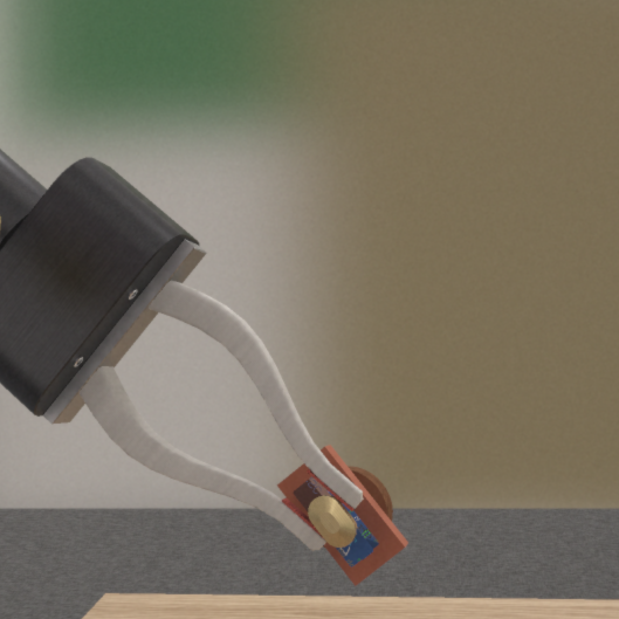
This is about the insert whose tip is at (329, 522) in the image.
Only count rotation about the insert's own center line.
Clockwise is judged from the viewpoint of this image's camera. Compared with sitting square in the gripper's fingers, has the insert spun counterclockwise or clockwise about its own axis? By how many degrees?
Clockwise, 11°
